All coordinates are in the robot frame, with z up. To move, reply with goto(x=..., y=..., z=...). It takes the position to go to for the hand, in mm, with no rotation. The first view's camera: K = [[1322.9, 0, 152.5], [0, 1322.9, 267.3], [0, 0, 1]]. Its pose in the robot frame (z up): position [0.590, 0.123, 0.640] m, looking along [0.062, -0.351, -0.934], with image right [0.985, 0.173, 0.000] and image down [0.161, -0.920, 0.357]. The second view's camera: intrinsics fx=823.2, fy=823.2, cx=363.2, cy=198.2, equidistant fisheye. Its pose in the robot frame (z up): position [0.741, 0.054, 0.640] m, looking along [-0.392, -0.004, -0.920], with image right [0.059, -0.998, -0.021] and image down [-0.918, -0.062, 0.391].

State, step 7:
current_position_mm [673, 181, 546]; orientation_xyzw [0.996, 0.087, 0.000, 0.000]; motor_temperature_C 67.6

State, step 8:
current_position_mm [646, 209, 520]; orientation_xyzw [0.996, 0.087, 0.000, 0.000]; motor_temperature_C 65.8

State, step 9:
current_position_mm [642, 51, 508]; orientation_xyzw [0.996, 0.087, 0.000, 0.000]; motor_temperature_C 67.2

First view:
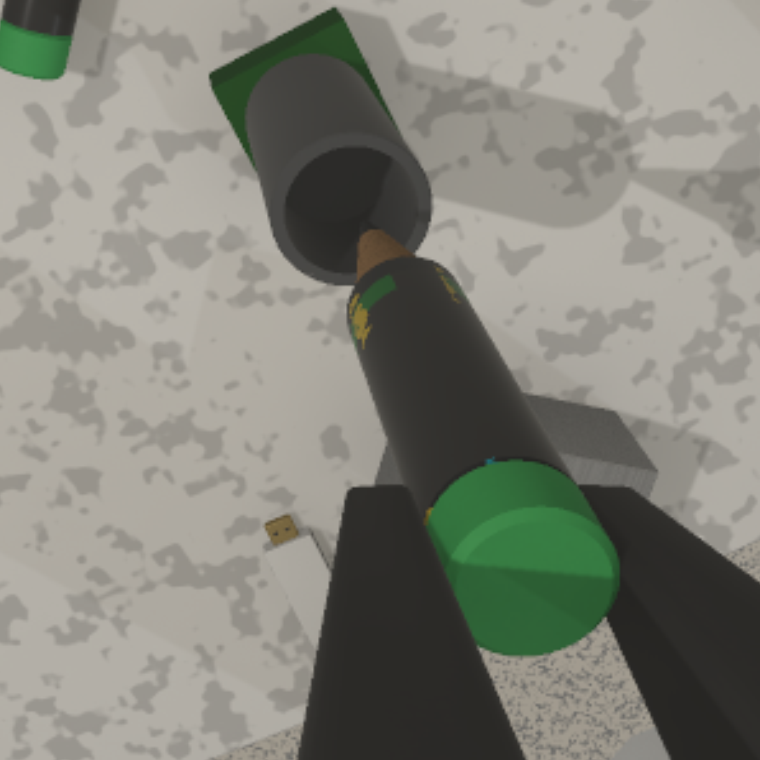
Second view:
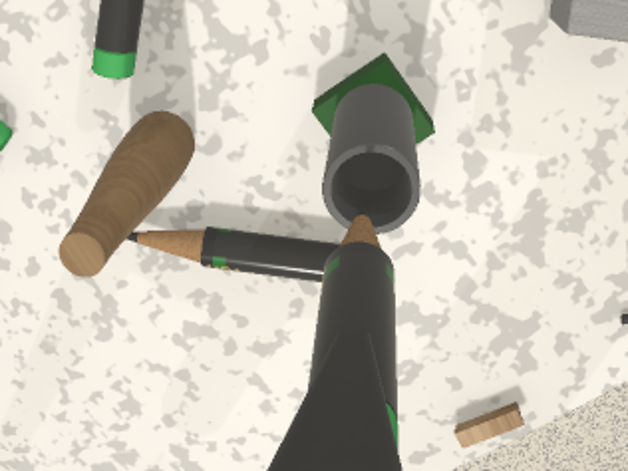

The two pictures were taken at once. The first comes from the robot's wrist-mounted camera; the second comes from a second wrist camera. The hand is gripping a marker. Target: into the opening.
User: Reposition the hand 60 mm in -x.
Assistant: goto(x=582, y=51, z=508)
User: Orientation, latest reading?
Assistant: [0.996, 0.087, 0.000, 0.000]
